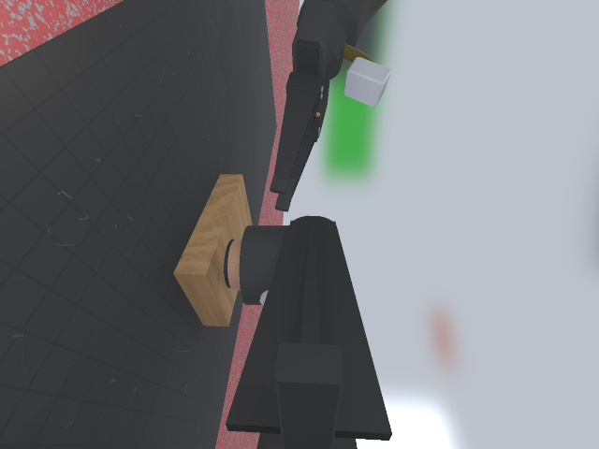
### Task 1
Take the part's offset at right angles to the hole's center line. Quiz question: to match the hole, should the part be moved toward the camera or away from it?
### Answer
Away from it
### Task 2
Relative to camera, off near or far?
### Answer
Near
